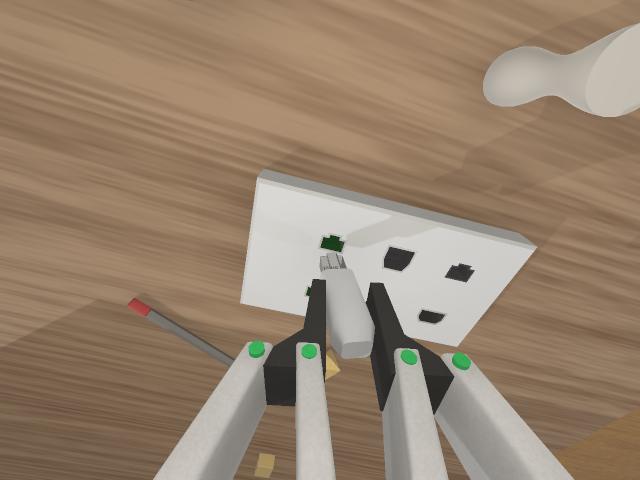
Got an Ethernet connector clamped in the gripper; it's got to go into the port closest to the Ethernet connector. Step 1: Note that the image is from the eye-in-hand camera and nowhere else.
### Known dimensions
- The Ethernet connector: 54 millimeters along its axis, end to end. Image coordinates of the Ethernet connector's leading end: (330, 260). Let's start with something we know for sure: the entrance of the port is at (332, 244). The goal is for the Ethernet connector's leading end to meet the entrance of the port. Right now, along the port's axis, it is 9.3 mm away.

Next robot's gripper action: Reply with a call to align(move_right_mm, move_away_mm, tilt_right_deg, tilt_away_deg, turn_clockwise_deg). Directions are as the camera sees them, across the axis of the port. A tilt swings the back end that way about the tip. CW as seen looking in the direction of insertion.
align(1.3, -4.2, -9, -2, 11)
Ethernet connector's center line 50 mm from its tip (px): (354, 341)
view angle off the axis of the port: 31°
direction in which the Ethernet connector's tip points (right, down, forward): [-0.12, -0.52, 0.85]
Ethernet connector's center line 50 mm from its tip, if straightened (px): (333, 340)
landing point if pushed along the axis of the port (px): (330, 251)
